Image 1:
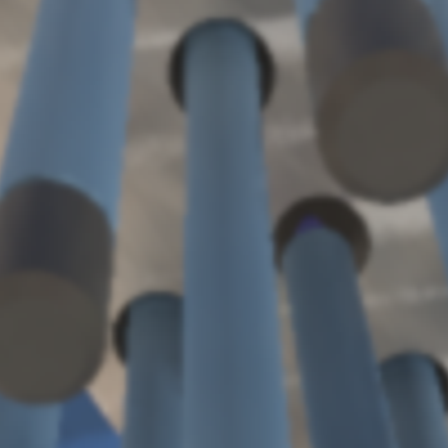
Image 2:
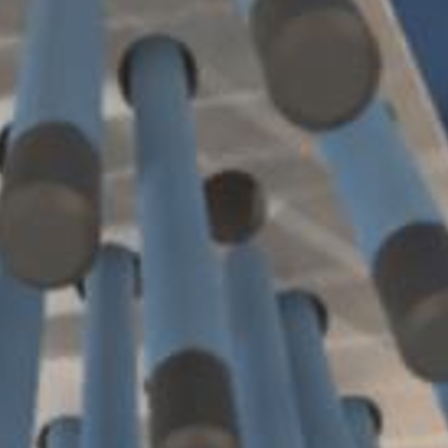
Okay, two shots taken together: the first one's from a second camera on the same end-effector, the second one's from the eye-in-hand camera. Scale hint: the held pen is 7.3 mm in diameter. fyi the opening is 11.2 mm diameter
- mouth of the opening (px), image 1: (320, 245)
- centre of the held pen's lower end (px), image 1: (308, 215)
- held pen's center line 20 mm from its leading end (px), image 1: (323, 294)
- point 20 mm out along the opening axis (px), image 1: (331, 321)
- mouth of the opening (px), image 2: (230, 208)
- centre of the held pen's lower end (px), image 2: (240, 237)
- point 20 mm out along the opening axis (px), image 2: (240, 262)
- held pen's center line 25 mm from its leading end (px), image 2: (249, 304)
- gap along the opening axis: 1.3 mm
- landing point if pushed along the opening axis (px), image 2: (239, 234)
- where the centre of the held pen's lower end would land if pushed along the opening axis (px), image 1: (307, 211)
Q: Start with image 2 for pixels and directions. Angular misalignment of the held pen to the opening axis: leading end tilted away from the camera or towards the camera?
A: away
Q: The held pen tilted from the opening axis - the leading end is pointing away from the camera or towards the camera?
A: away
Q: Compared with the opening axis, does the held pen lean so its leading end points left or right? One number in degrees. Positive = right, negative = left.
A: +1
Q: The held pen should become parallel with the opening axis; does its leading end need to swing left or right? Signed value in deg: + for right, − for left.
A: -1
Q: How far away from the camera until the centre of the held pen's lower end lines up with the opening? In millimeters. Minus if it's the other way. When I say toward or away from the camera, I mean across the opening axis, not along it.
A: -4.0
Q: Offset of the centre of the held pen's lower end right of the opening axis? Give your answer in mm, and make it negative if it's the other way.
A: +0.6
